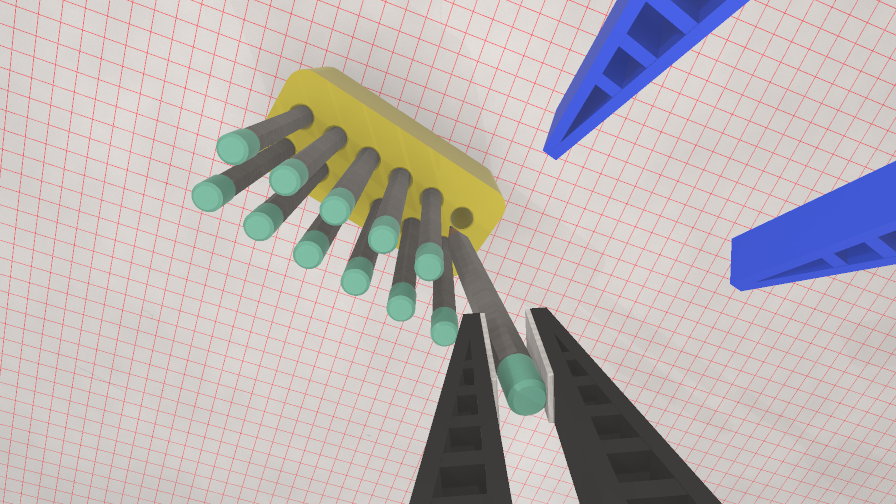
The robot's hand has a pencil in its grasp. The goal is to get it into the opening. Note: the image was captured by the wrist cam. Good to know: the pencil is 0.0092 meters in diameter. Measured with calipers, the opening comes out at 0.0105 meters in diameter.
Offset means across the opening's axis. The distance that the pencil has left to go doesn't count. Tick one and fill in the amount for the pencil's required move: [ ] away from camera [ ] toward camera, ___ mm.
Away from camera, 2.3 mm
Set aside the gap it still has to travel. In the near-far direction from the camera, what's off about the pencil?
It's too near the camera.
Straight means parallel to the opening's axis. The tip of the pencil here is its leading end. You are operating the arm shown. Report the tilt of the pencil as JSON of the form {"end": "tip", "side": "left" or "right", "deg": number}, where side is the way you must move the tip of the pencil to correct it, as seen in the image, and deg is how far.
{"end": "tip", "side": "right", "deg": 6}
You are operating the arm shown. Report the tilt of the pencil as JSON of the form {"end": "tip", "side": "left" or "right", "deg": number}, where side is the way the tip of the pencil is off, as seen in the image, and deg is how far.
{"end": "tip", "side": "left", "deg": 6}
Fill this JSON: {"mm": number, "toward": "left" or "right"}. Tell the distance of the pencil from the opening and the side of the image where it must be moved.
{"mm": 5.4, "toward": "right"}
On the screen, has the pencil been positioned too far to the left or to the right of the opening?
It has been positioned too far to the left.
